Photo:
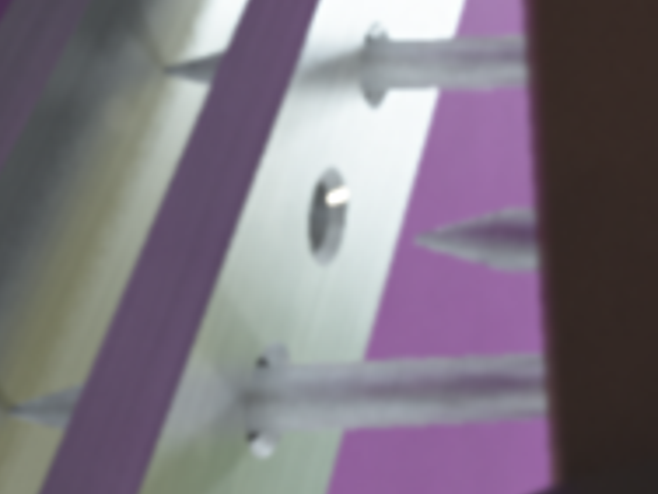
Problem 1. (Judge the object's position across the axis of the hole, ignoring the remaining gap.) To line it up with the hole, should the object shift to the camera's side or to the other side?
the other side
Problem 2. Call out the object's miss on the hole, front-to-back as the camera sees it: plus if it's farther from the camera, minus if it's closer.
-8.4 mm
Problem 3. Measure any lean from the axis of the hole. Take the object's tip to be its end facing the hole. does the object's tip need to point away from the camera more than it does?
no
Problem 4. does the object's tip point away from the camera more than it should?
yes
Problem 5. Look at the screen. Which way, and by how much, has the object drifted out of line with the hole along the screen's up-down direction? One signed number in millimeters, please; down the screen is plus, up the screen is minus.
+2.5 mm
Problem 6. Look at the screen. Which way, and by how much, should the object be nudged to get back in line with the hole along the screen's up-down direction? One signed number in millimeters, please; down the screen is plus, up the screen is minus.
-2.5 mm
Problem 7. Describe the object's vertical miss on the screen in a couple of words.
Too far down
